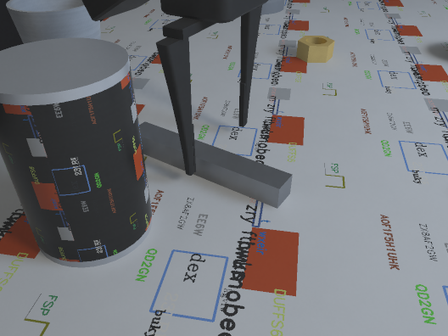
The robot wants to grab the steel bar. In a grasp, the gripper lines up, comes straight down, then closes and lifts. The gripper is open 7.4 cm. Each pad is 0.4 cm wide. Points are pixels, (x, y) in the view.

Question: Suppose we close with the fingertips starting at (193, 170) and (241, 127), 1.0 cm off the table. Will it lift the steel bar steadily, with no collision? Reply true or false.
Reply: true
